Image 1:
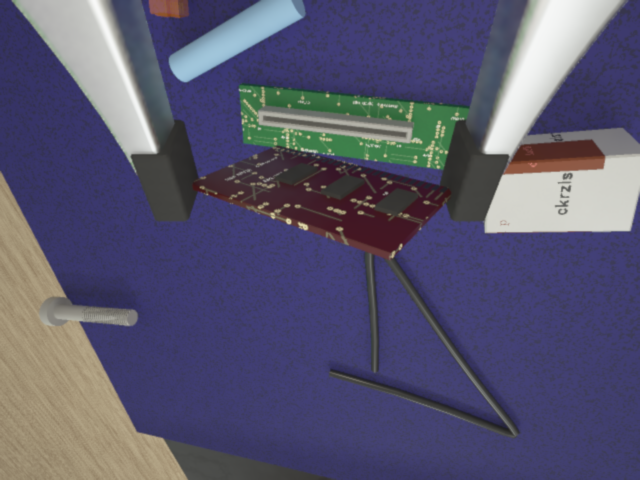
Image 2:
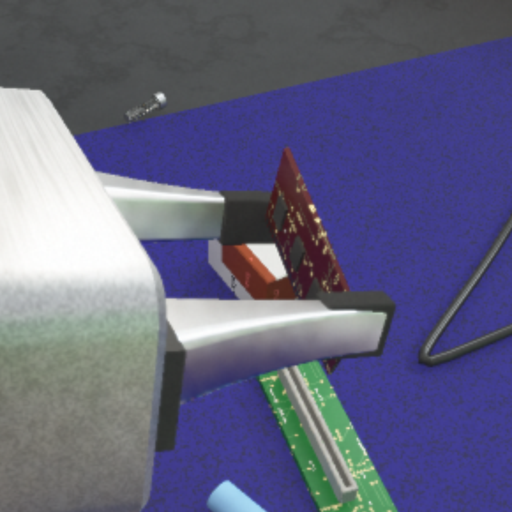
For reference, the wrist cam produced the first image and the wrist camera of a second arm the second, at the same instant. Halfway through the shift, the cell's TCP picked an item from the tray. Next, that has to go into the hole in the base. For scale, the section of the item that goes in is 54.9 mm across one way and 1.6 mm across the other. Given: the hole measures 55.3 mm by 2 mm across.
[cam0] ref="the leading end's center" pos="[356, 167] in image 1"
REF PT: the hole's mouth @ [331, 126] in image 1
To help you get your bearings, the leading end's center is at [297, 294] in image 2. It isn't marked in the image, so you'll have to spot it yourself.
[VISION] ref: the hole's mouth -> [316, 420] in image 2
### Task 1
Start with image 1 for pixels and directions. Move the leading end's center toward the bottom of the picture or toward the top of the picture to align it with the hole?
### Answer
Down
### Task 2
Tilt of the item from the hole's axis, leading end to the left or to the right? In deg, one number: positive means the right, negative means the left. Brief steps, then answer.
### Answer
Leading end at [356, 167]
30 mm back along its center line: [288, 207]
If it were straight, that would be at [329, 221]
The difference has a component of 43.8 px to the left
At about 4.42 px/mm, that's 43.8 / 4.42 = 9.9 mm
Its rear end leans asin(9.9 / 30) = 19° that way, so its leading end points to the right
=> +19
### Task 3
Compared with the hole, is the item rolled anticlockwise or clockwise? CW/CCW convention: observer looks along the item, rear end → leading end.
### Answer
Anticlockwise
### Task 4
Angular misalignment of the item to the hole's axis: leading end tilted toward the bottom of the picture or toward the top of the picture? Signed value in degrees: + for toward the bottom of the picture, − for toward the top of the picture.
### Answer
+2
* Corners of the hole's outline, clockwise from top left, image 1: [263, 115], [405, 132], [404, 137], [263, 120]
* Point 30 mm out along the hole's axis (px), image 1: [308, 156]
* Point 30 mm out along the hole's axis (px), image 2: [328, 362]
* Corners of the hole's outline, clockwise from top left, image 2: [285, 363], [290, 362], [351, 484], [345, 485]
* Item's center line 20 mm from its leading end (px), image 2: [311, 261]
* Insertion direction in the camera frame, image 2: [-0.03, 0.59, 0.81]
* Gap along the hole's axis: 43.9 mm
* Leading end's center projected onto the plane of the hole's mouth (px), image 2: [284, 385]
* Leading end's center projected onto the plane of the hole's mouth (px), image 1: [379, 118]
